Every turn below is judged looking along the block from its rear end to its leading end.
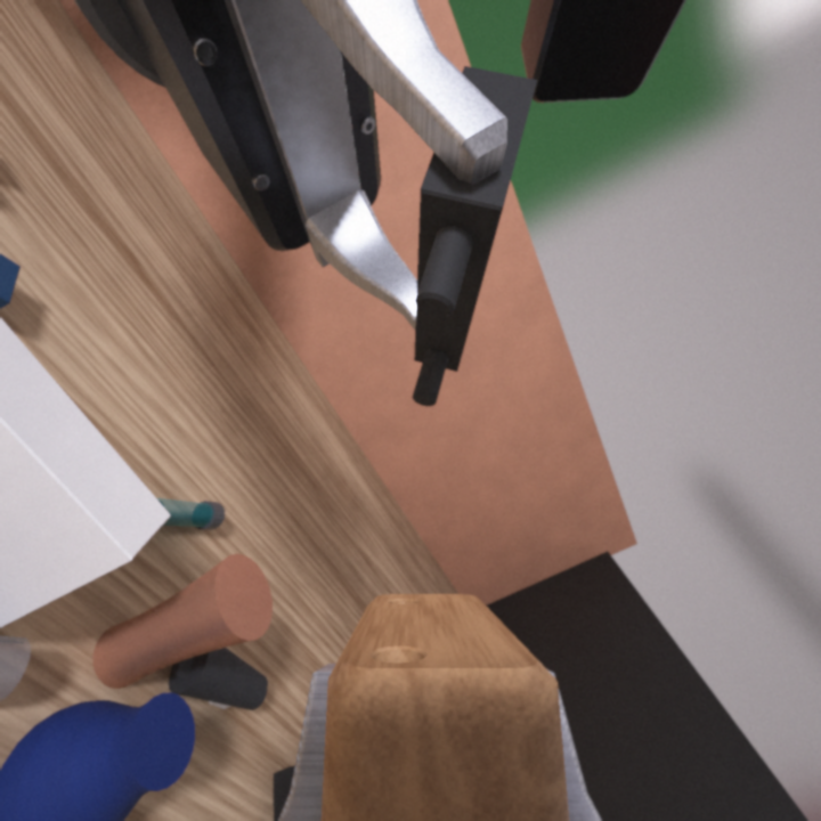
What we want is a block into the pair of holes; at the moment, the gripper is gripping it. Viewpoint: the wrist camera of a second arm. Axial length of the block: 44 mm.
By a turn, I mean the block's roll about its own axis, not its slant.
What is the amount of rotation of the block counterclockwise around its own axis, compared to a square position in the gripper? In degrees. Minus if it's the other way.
0
